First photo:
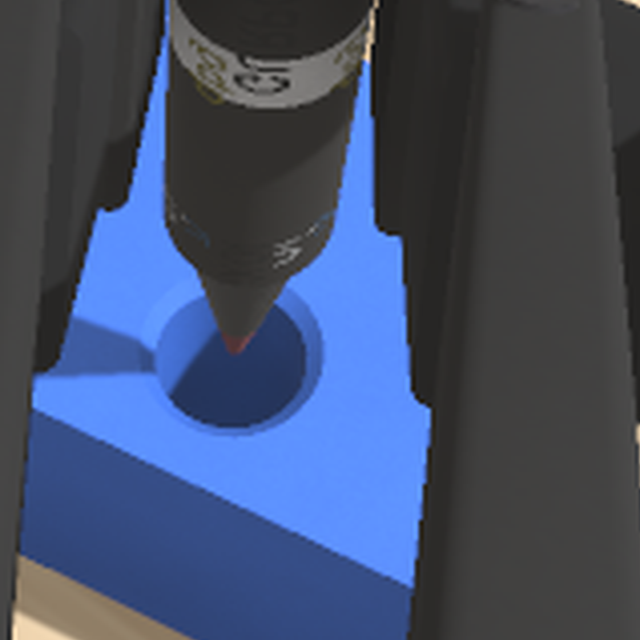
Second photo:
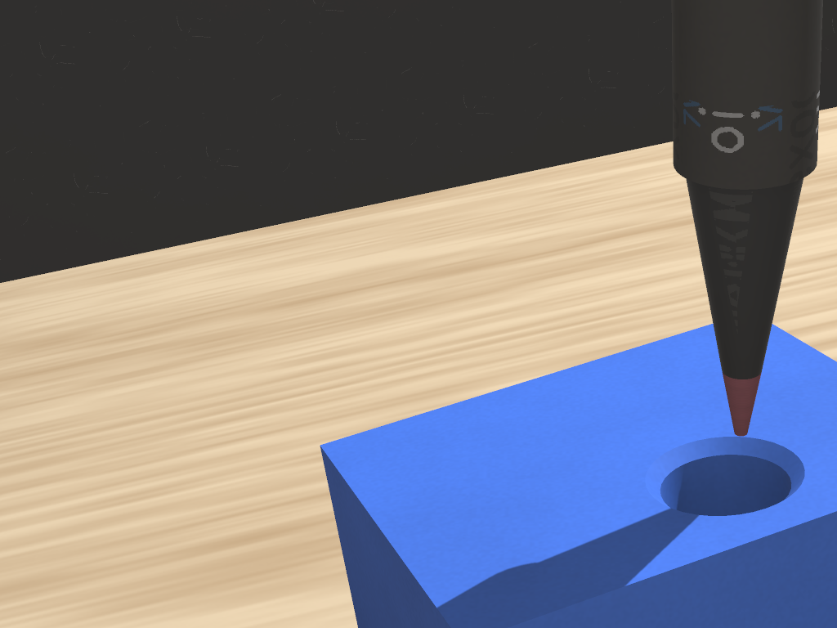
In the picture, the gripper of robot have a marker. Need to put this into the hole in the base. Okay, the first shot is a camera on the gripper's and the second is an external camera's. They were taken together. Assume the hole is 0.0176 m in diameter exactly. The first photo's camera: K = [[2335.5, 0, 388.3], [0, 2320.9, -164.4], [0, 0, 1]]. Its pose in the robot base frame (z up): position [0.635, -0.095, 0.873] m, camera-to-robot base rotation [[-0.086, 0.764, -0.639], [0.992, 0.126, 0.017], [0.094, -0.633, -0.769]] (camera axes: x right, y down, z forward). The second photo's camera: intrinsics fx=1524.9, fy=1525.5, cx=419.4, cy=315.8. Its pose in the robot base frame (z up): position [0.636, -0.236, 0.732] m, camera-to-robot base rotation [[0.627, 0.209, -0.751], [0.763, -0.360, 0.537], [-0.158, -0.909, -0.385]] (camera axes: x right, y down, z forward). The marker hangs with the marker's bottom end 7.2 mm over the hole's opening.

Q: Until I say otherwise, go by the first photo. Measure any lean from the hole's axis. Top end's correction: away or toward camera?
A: away
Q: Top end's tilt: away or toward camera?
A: toward
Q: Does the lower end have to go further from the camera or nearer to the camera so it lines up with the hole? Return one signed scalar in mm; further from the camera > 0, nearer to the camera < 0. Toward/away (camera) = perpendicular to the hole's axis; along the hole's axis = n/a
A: +3
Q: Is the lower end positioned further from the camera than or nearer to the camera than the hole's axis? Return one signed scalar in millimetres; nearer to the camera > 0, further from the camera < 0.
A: +3
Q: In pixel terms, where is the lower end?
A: (235, 347)
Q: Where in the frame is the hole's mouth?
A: (231, 350)
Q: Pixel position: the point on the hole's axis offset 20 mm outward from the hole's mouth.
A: (239, 266)
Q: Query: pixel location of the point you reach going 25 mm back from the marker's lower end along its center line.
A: (244, 260)
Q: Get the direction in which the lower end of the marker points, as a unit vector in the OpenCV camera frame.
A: [-0.09, 0.55, 0.83]
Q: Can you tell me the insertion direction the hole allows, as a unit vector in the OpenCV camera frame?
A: [-0.09, 0.63, 0.77]
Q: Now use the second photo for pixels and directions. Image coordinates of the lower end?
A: (740, 432)
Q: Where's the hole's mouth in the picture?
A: (724, 474)
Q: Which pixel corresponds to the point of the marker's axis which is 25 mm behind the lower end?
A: (743, 263)
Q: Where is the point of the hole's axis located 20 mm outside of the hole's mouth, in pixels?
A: (711, 341)
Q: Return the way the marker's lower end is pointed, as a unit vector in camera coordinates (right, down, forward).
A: [0.08, 0.88, 0.46]
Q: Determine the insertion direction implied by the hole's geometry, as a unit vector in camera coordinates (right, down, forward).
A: [0.16, 0.91, 0.38]
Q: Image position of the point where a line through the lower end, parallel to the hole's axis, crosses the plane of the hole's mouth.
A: (745, 479)
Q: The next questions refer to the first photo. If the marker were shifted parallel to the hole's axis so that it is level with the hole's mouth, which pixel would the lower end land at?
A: (232, 376)
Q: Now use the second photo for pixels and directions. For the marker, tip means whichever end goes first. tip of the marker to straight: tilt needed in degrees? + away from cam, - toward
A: -4°
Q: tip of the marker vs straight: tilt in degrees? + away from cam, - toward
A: +4°
